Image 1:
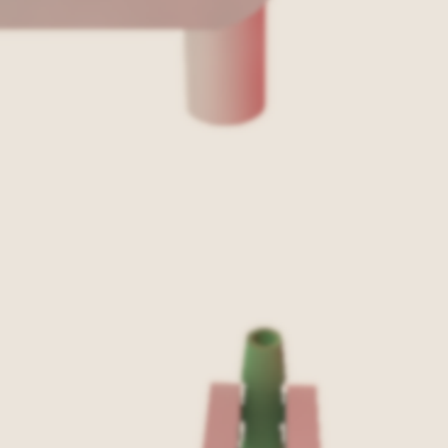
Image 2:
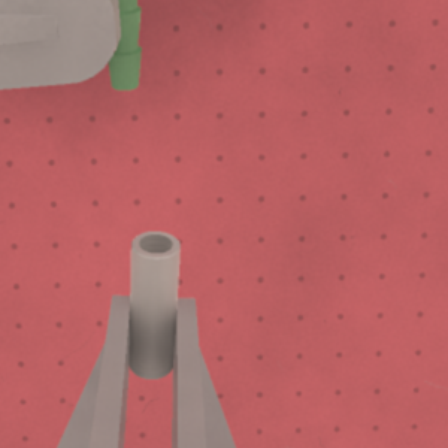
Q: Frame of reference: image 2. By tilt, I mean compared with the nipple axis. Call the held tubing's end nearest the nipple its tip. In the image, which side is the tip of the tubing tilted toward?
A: Right
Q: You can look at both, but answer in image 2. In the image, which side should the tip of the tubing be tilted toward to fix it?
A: Left
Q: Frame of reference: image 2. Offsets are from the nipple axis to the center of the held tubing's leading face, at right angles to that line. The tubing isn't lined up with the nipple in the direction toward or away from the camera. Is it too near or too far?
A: Too near
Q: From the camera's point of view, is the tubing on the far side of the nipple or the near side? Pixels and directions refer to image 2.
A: The near side
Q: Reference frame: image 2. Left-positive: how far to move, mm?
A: 4.3 mm
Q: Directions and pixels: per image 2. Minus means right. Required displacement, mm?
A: 4.3 mm
